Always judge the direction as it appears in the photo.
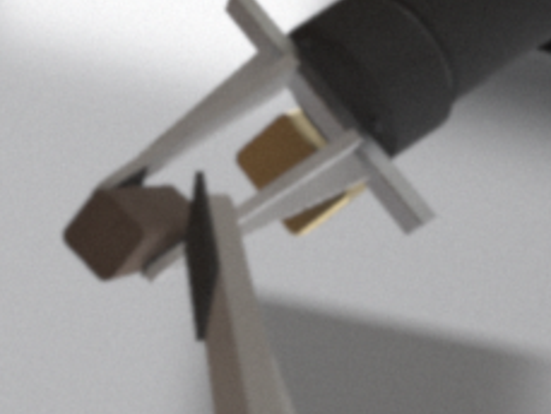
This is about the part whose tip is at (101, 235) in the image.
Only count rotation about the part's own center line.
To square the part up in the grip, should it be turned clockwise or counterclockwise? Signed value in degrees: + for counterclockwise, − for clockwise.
-12
